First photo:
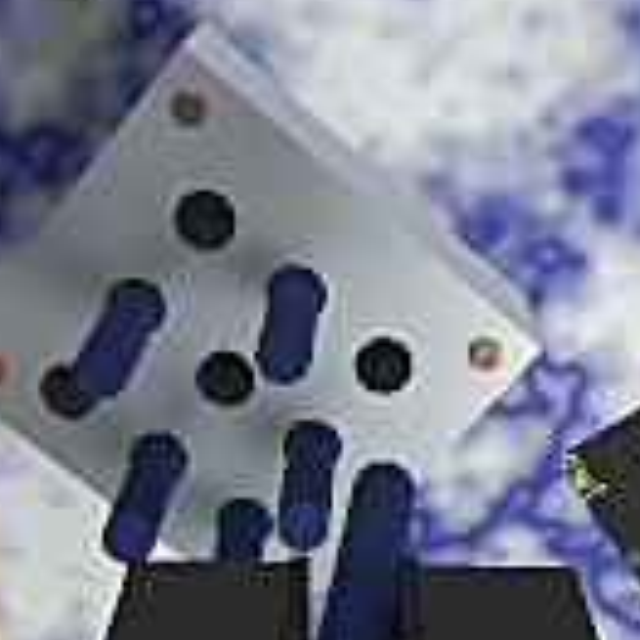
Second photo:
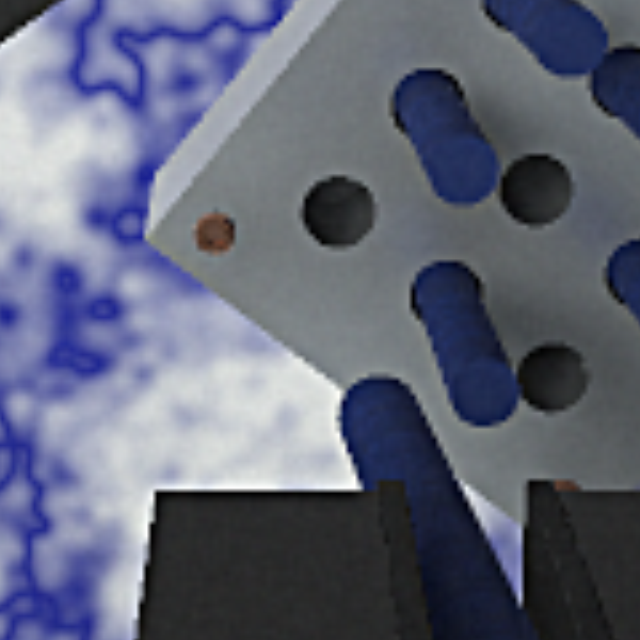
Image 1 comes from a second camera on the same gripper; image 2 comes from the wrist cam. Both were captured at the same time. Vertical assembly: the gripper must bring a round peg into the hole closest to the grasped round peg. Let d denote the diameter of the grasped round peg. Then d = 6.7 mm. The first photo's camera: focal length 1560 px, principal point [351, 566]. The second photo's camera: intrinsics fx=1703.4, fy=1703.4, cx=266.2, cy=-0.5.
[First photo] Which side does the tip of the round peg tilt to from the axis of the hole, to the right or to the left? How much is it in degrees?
Right, 4°

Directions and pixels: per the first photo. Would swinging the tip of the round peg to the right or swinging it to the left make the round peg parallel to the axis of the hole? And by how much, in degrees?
Left, 4°

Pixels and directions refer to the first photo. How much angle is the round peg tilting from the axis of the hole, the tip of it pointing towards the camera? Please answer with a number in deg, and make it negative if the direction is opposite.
+2

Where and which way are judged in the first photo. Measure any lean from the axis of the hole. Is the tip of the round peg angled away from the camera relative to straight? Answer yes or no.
no

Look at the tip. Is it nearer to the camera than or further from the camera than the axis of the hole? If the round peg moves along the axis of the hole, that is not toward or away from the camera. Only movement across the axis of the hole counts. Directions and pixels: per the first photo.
Nearer

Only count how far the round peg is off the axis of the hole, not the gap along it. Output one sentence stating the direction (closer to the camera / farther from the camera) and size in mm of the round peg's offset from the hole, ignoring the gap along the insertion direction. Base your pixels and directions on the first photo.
The round peg is 2.3 mm closer to the camera.
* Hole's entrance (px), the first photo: [383, 366]
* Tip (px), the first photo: [384, 489]
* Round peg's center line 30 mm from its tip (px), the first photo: [359, 626]
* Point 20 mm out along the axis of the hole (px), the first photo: [383, 415]
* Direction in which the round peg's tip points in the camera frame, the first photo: [0.09, -0.45, 0.89]
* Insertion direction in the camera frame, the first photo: [0.02, -0.42, 0.91]
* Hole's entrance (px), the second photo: [339, 212]
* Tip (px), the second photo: [378, 415]
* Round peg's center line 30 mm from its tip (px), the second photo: [454, 588]
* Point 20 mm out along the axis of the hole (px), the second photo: [352, 269]
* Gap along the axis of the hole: 50.3 mm
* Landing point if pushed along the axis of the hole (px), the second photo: [337, 233]
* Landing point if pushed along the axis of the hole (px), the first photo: [385, 349]
